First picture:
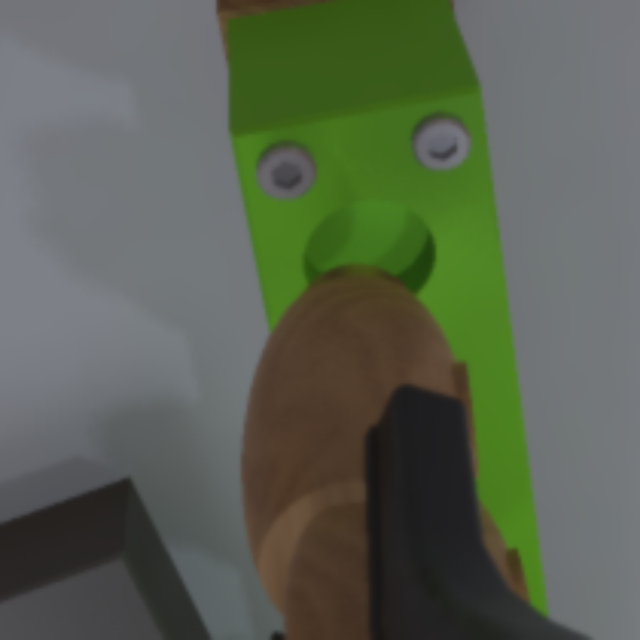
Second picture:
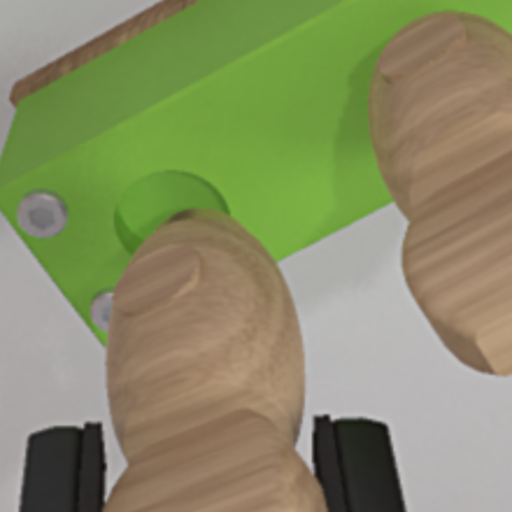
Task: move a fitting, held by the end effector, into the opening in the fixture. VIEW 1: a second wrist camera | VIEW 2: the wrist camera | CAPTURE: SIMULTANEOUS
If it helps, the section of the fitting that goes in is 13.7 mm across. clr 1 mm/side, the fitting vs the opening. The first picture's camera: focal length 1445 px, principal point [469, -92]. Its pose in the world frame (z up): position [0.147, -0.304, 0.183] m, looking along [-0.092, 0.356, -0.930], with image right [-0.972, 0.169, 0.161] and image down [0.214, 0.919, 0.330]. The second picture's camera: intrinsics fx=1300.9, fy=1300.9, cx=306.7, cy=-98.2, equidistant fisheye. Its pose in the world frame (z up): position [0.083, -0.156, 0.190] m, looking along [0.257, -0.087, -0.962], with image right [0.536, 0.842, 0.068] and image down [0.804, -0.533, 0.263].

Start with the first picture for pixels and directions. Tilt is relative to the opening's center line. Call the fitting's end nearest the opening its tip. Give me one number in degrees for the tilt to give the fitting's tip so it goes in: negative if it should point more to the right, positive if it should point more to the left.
+4.1°

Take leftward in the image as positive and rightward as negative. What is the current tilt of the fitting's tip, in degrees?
-4.1°

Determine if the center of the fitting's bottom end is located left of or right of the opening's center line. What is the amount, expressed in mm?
2.7 mm left

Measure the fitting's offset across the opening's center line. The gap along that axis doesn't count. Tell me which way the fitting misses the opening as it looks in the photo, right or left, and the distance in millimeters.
Left, 2.7 millimeters

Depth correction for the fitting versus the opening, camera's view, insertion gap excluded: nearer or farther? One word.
nearer

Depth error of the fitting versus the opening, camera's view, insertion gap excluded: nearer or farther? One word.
farther

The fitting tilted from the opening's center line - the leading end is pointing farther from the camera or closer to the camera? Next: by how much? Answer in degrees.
0.8° farther
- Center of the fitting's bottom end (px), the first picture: [354, 312]
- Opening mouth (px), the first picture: [369, 258]
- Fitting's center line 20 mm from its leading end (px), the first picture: [357, 430]
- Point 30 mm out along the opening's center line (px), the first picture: [399, 429]
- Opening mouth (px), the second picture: [172, 221]
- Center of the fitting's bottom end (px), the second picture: [200, 249]
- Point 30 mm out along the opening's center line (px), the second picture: [165, 349]
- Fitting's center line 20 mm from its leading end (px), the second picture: [204, 344]
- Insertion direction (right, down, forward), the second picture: [-0.07, -0.26, 0.96]
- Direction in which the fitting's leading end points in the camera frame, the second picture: [-0.09, -0.33, 0.94]
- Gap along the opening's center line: 5.9 mm
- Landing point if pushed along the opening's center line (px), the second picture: [201, 227]
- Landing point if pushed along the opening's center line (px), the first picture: [350, 283]

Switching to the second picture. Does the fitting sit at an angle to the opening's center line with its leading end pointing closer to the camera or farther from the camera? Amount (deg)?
3.8° closer

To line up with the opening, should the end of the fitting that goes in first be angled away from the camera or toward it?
away
